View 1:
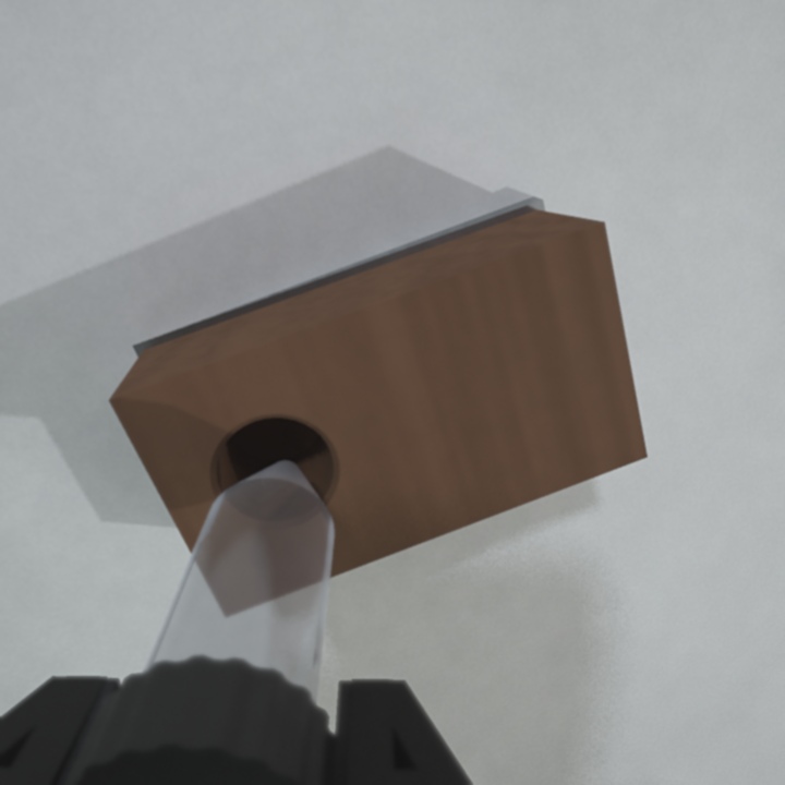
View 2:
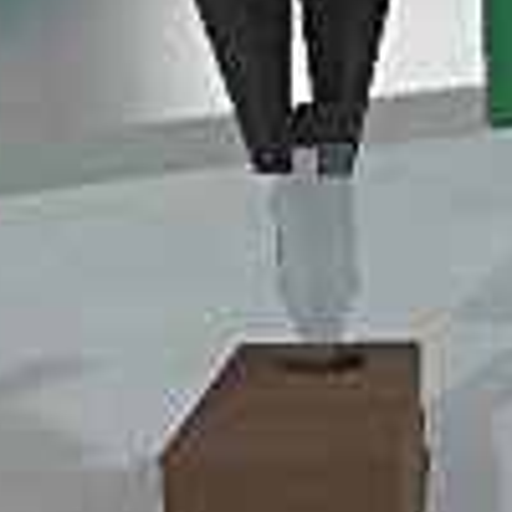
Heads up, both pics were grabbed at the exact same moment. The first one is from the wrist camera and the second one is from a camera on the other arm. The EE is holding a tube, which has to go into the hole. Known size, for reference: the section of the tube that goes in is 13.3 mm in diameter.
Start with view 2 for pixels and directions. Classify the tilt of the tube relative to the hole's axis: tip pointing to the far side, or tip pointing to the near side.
near side
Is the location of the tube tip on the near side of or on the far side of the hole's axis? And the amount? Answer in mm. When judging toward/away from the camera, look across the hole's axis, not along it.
near side, 1.2 mm
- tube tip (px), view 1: [285, 472]
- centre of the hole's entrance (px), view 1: [276, 473]
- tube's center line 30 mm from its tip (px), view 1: [235, 672]
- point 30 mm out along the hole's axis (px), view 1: [276, 647]
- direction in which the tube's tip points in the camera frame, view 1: [-0.02, -0.41, 0.91]
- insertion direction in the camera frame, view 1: [-0.17, -0.34, 0.93]
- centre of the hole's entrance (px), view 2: [324, 362]
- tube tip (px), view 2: [322, 362]
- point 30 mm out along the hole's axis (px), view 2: [314, 185]
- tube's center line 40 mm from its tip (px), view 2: [309, 121]
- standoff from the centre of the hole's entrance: 0.4 mm
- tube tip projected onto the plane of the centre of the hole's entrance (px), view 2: [322, 364]
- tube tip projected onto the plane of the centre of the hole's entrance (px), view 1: [285, 470]
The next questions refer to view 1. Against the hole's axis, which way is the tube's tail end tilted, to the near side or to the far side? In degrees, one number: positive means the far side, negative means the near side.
+5
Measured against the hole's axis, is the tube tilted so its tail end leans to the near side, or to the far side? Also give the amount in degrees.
far side, 5°
